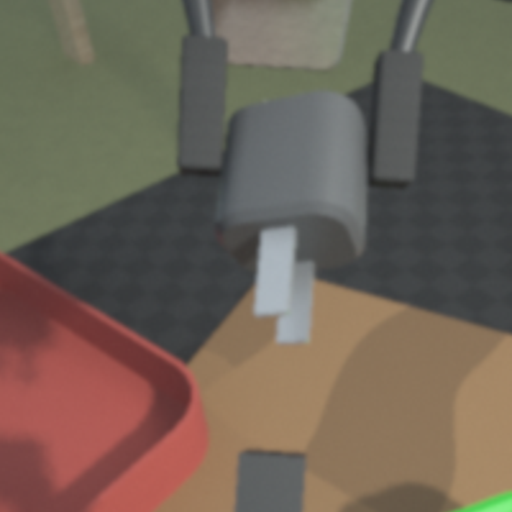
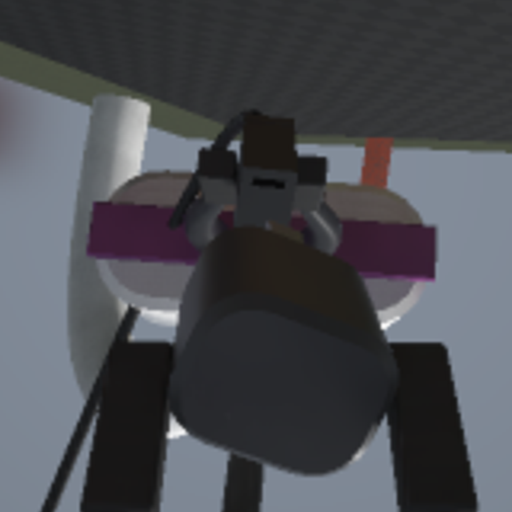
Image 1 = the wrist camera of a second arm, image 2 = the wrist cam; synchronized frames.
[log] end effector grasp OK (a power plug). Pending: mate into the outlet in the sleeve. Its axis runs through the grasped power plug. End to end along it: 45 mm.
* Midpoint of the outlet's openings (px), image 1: (274, 452)
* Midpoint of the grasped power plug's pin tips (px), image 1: (282, 330)
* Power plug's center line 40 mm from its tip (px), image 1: (296, 152)
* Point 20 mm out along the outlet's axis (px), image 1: (281, 342)
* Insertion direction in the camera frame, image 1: [-0.06, 1.00, -0.02]
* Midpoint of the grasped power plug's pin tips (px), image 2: (268, 259)
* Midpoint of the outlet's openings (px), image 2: (264, 208)
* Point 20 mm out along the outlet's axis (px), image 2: (265, 270)
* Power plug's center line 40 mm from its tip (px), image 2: (282, 373)
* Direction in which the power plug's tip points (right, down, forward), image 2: [-0.07, -0.26, 0.96]
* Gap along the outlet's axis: 22.9 mm
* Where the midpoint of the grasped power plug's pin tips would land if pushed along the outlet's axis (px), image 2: (267, 189)
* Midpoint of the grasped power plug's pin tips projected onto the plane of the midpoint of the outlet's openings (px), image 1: (275, 451)
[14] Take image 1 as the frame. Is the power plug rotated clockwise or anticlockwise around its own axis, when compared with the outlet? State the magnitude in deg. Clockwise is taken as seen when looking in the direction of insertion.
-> Clockwise, 17°
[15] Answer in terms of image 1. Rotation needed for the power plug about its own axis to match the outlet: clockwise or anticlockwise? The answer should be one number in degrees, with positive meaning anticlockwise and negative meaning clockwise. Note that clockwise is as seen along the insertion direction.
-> +17
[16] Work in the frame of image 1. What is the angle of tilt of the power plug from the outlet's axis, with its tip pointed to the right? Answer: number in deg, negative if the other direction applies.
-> -1
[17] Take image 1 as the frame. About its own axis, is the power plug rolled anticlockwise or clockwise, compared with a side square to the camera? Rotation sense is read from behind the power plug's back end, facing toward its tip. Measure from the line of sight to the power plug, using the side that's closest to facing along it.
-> Clockwise
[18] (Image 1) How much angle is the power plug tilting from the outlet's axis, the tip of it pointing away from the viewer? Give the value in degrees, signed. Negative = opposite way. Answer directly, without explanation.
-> -16
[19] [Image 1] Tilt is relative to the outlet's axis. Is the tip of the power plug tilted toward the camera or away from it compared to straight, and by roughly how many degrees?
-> Toward the camera, 16°
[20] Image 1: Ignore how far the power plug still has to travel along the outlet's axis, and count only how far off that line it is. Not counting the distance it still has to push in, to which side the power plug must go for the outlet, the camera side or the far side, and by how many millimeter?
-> To the camera side, 4.9 mm.
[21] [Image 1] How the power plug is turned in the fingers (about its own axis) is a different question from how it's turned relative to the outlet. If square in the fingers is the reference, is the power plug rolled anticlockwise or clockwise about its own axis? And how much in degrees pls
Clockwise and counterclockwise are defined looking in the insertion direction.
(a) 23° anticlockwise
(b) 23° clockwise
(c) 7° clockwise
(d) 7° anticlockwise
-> b
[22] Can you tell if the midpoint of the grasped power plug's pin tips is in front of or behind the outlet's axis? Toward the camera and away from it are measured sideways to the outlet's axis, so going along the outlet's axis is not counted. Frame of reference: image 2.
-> In front
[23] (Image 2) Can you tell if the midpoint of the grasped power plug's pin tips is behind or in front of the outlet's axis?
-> In front
